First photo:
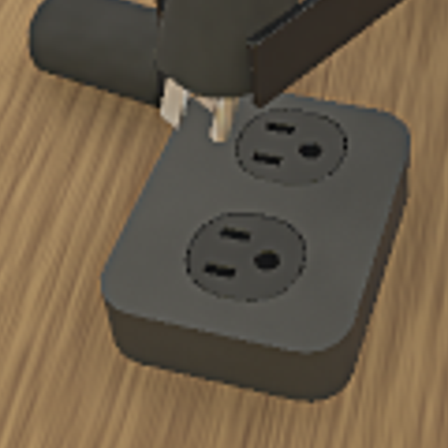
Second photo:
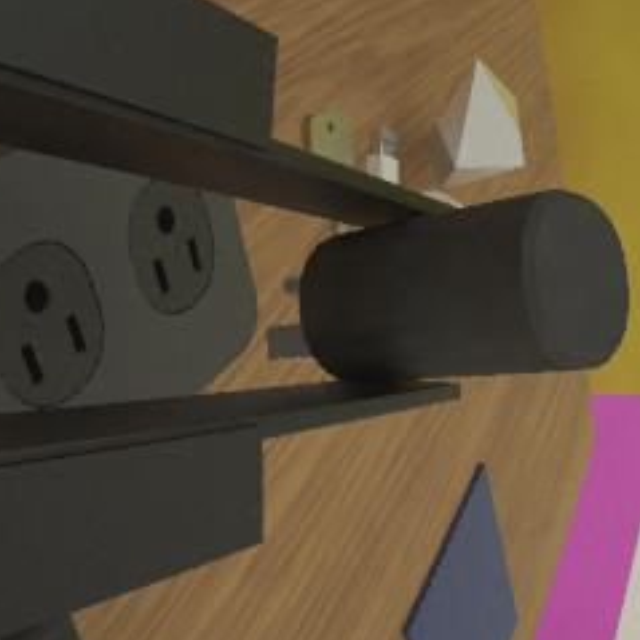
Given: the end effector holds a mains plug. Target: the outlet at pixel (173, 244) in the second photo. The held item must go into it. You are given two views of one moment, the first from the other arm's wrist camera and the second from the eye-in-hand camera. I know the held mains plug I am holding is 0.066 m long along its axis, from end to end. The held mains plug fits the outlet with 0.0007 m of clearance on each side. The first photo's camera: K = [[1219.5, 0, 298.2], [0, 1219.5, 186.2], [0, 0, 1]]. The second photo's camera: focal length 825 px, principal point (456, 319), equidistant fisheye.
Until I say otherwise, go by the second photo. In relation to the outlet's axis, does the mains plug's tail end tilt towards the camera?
Yes
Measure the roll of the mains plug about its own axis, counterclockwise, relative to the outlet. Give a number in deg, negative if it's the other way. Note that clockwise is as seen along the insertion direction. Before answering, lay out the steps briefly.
Across its tip, its midline runs from (290, 276) to (294, 358)
Matched to the outlet, that would run from (276, 279) to (308, 353)
So it's rolled about 27° clockwise
=> -27
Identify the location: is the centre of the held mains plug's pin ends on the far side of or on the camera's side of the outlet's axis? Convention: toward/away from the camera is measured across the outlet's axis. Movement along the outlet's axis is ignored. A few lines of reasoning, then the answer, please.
The second photo: tip at (292, 317), outlet at (173, 244)
The first photo: tip at (202, 124), outlet at (246, 255)
Let g be the gap along the axis, d the offset away from the second photo's camera, and s the offset downward in the second photo
s ≈ 15.6 mm
In the second photo it looks 22.9 mm out along the axis: 0.76 g + 0.65 d - 0.04 s = 22.9
In the first photo it looks 33.5 mm out along the axis: 0.63 g - 0.54 d + 0.56 s = 33.5
Solving: g = 35.1 mm, d = -4.9 mm
=> Camera's side
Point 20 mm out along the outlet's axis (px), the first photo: (240, 205)
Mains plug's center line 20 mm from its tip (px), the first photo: (218, 59)
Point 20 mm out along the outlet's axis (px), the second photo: (244, 241)
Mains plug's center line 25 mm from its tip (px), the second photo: (384, 305)
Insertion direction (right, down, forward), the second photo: [-0.93, -0.02, 0.36]
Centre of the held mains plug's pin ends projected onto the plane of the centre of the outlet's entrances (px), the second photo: (159, 314)
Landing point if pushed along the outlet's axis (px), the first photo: (214, 216)
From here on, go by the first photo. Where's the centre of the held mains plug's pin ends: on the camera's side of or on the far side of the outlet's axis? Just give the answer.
Far side
